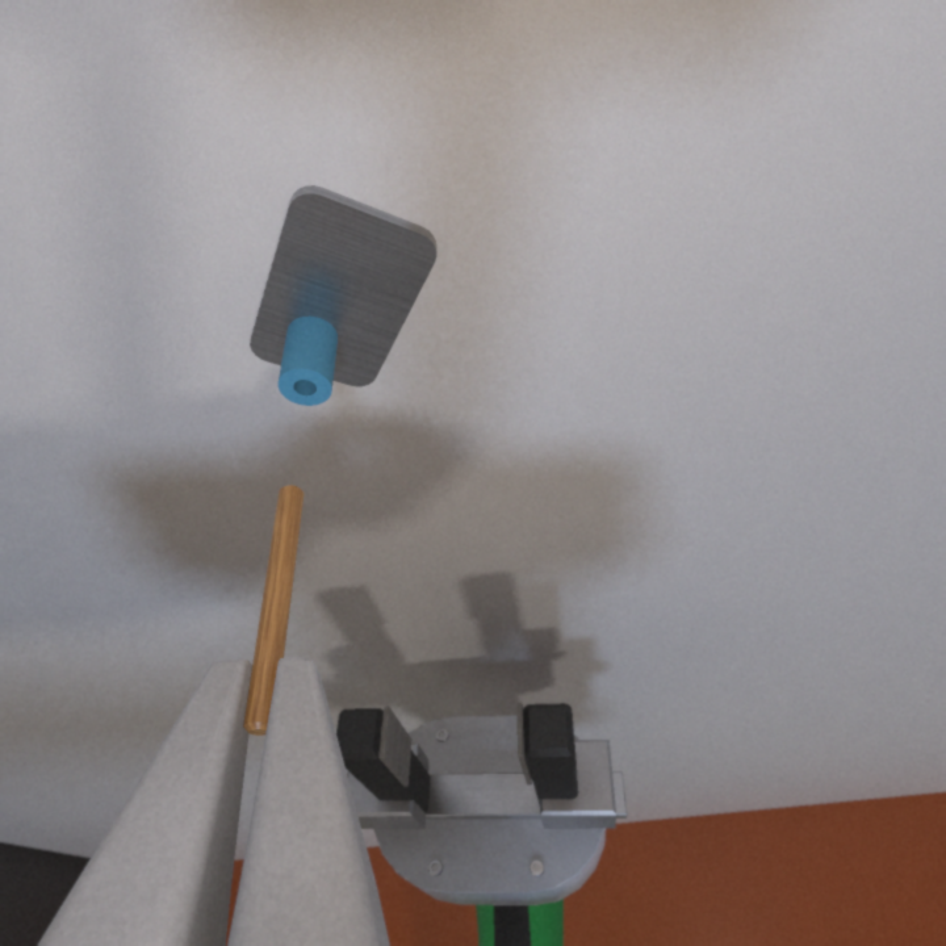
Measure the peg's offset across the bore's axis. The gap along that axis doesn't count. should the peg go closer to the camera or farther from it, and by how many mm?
farther from the camera, 1.4 mm
